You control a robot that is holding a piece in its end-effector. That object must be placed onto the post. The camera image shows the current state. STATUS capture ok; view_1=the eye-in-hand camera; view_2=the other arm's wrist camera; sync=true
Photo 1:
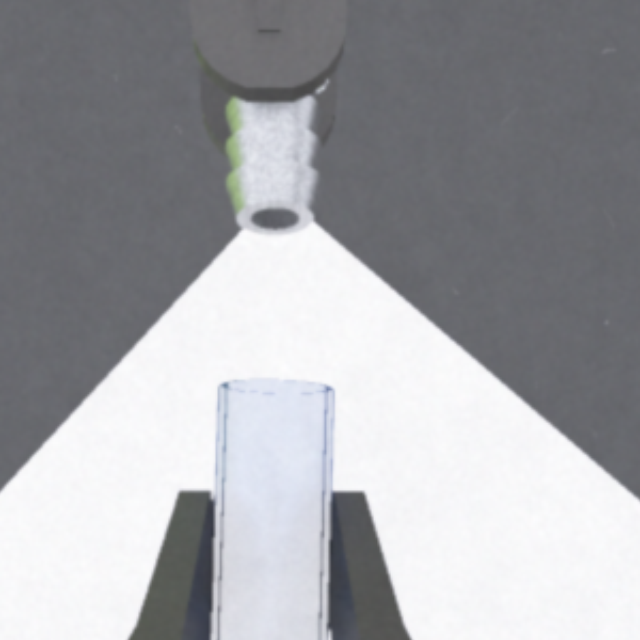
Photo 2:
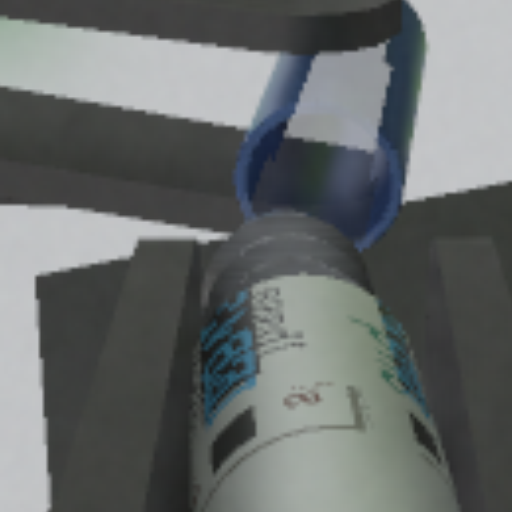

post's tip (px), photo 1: [275, 218]
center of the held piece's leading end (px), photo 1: [276, 386]
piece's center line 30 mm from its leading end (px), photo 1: [270, 604]
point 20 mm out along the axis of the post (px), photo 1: [277, 354]
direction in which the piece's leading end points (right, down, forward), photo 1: [0.03, -1.00, 0.07]
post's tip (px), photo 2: [283, 270]
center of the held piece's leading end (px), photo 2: [318, 183]
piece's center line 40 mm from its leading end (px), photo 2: [353, 61]
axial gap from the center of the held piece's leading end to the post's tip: 23.1 mm
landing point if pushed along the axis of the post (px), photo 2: [339, 267]
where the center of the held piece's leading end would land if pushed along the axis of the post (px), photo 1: [274, 234]
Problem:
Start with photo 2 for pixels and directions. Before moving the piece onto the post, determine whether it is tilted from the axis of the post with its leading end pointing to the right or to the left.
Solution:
left
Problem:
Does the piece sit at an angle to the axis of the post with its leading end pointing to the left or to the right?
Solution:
left
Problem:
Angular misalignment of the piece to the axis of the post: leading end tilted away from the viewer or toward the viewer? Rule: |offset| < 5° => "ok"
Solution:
ok
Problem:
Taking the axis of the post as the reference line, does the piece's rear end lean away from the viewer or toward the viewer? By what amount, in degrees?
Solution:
toward, 1°
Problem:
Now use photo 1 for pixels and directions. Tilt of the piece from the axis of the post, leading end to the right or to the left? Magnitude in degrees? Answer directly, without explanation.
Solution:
right, 3°
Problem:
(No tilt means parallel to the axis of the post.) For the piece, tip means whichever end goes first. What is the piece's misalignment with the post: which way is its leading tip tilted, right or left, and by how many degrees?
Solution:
Right, 3 degrees
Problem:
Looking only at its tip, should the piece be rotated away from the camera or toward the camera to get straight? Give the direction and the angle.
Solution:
Away from the camera, 10°
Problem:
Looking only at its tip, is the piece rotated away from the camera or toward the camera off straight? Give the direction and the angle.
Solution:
Toward the camera, 10°
